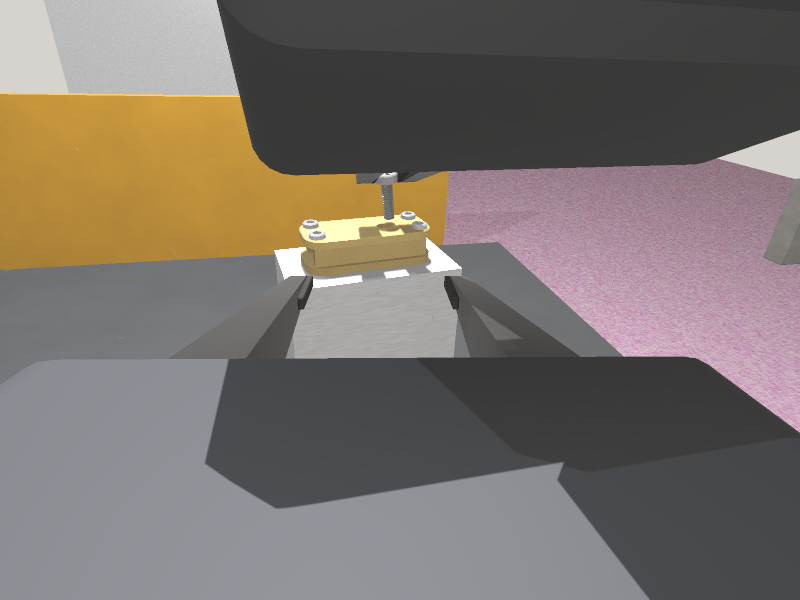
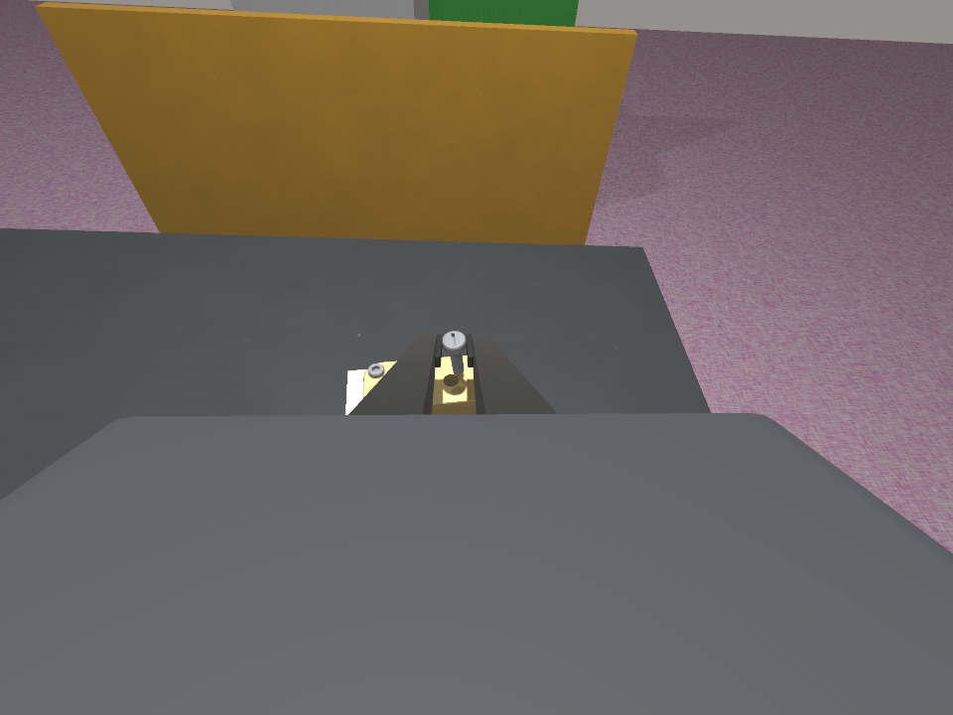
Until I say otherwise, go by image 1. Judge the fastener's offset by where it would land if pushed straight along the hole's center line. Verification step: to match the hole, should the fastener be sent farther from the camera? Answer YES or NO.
NO

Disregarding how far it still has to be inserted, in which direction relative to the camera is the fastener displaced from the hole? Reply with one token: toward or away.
away

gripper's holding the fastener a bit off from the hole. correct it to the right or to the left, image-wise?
to the left

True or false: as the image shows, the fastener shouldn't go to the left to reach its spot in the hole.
False

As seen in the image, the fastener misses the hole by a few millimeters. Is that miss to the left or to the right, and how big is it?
To the right, 2.3 mm

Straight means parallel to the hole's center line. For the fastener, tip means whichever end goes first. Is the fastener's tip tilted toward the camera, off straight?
No.

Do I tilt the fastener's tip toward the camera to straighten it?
Yes.

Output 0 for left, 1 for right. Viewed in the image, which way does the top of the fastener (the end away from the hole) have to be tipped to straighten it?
1
